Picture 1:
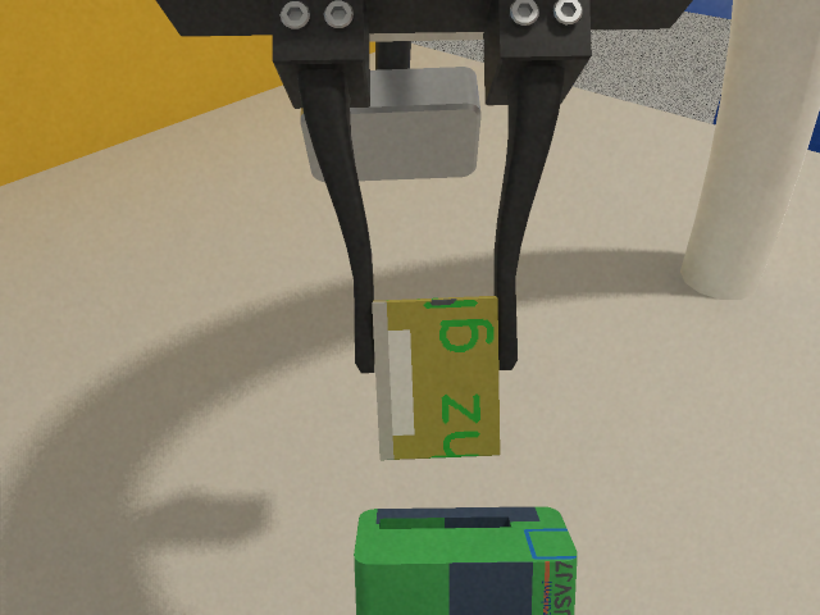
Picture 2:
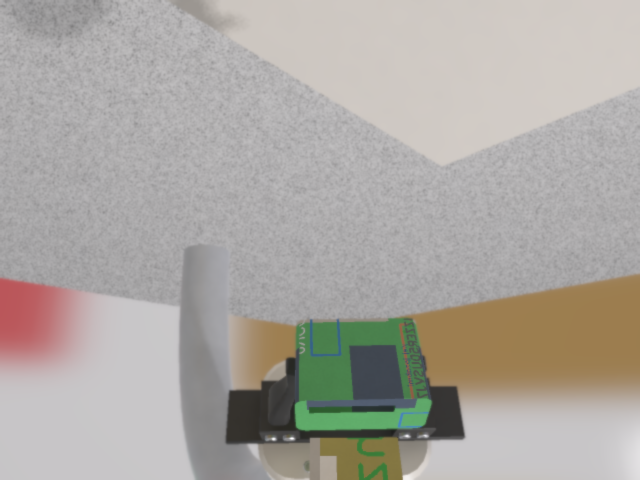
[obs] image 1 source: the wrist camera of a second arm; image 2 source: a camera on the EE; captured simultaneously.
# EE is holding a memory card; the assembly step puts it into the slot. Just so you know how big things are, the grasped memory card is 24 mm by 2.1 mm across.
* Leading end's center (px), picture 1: [439, 456]
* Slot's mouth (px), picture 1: [444, 522]
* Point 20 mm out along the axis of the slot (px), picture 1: [444, 428]
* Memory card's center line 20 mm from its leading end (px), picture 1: [436, 359]
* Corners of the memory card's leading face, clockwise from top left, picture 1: [380, 456], [498, 451], [500, 455], [379, 460]
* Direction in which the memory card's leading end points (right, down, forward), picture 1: [0.04, 0.98, 0.17]
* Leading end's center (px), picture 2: [353, 439]
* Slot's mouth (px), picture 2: [352, 409]
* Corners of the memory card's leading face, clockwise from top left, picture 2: [310, 437], [397, 437], [397, 441], [310, 441]
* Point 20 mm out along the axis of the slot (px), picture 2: [357, 478]
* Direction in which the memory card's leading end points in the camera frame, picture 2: [0.00, -0.65, 0.76]
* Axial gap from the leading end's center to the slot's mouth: 11.7 mm
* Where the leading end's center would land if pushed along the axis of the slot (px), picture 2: [350, 400]
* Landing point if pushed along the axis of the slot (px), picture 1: [440, 508]
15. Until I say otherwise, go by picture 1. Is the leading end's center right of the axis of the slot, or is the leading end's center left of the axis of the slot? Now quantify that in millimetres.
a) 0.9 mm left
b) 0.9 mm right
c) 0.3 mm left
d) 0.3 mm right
a
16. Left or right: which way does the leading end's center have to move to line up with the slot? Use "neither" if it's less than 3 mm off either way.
neither
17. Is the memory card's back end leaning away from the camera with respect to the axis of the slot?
Yes
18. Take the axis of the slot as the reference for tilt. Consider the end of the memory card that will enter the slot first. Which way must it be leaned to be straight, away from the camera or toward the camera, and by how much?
Away from the camera, 3°
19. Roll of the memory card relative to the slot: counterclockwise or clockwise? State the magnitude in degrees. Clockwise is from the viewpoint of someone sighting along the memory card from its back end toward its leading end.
1° counterclockwise
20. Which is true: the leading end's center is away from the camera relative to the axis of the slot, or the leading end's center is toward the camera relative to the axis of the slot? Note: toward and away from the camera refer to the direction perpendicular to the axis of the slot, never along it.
Away
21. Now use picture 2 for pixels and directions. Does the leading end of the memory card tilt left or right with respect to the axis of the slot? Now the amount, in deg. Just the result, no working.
1° right
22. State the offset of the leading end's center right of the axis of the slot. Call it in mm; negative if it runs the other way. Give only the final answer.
-0.2
